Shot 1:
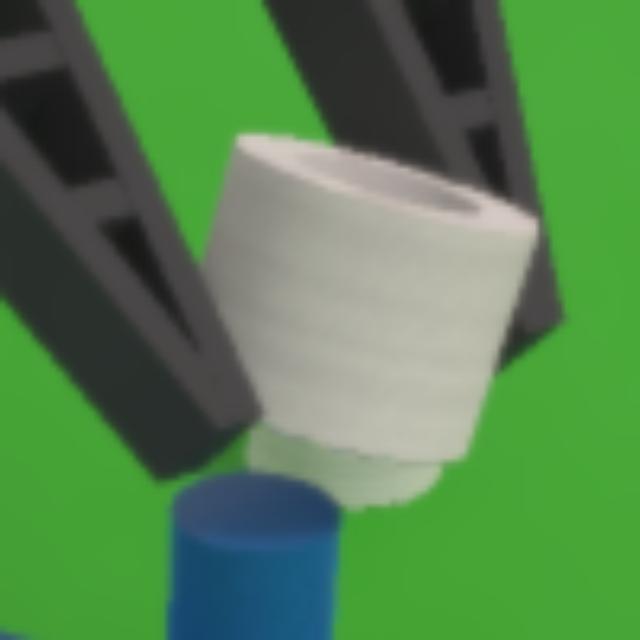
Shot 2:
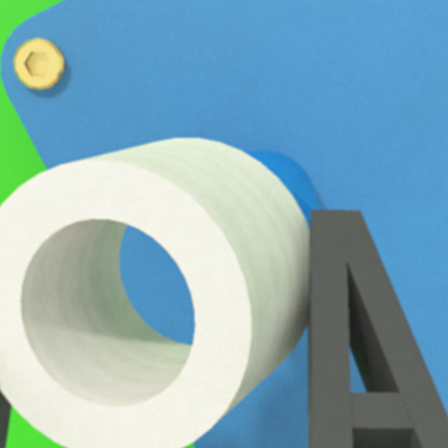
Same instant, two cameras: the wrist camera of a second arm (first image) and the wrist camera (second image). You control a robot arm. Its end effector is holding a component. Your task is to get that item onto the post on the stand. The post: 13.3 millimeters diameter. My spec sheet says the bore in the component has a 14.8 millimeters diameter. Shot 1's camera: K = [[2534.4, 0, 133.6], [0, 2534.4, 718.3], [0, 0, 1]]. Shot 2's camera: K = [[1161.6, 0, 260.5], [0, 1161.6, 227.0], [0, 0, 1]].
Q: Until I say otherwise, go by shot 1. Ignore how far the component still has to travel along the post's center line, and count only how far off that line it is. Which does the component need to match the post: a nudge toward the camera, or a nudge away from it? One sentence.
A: It needs a nudge toward the camera.
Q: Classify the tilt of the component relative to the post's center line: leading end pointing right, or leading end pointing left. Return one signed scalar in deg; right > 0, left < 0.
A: -13
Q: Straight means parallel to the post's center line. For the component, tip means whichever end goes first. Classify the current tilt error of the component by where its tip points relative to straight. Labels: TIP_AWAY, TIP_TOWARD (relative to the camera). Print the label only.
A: TIP_TOWARD
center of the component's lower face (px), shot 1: [318, 409]
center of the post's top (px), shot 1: [256, 510]
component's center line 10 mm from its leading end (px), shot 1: [356, 285]
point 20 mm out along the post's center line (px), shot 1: [268, 268]
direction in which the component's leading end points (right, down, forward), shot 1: [-0.26, 0.90, 0.35]
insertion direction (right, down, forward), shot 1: [-0.02, 0.84, 0.54]
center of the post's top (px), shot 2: [259, 252]
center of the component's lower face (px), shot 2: [193, 267]
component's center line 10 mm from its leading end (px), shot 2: [148, 291]
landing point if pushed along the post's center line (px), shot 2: [198, 252]
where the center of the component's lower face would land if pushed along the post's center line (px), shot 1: [313, 490]
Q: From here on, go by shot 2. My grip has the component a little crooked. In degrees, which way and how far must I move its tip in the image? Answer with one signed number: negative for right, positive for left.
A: 18°
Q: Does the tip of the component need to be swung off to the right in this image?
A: No.
